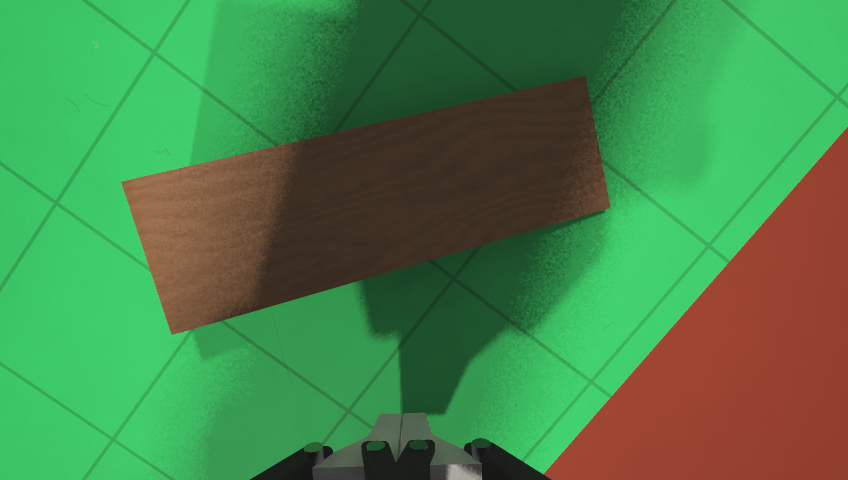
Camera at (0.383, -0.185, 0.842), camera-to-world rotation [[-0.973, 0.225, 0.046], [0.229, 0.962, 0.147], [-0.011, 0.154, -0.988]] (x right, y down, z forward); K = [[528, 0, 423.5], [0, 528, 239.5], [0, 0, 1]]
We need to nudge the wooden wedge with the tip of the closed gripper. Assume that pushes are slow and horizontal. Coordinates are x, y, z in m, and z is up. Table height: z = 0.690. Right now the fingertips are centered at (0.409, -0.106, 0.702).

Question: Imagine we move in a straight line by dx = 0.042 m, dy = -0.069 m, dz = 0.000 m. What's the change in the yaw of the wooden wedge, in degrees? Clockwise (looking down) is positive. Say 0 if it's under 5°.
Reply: 29
